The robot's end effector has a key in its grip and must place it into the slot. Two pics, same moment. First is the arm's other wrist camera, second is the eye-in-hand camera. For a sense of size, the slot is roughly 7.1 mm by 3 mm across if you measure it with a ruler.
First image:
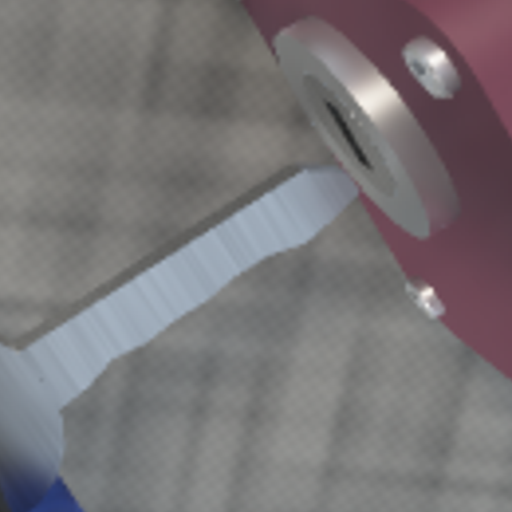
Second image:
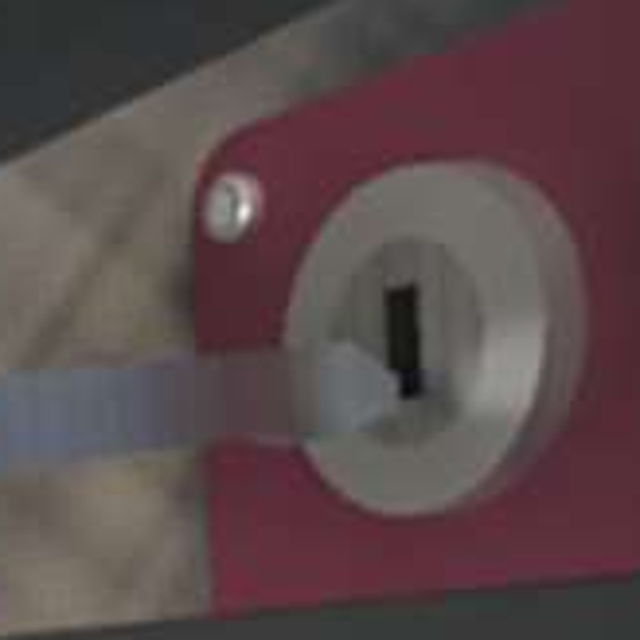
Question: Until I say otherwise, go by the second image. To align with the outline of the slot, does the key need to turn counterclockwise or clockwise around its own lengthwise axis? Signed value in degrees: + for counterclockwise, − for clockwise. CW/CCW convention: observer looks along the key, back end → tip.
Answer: -2

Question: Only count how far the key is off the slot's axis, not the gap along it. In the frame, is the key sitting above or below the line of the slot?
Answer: Below

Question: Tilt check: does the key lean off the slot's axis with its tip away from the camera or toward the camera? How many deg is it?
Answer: away, 2 degrees

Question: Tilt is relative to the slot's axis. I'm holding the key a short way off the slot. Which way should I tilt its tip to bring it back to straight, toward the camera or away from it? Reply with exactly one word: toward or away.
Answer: toward

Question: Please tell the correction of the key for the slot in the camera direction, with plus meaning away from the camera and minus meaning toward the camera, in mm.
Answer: +0.6 mm

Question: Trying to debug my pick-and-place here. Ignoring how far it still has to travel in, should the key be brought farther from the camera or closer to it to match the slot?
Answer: Farther

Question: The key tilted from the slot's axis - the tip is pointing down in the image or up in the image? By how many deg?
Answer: 0 degrees
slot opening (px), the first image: (348, 135)
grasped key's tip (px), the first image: (347, 178)
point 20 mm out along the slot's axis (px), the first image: (149, 257)
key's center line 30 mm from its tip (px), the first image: (56, 363)
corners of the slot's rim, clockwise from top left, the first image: (322, 98), (336, 106), (375, 172), (360, 162)
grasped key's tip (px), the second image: (381, 397)
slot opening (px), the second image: (403, 343)
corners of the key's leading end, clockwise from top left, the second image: (362, 384), (396, 376), (399, 410), (365, 417)
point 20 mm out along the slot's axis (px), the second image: (111, 369)
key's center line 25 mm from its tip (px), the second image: (19, 434)
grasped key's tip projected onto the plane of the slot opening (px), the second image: (410, 394)
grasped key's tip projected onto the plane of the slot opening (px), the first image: (368, 165)

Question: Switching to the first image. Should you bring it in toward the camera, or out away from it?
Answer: In toward the camera

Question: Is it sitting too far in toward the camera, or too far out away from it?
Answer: Too far out away from it
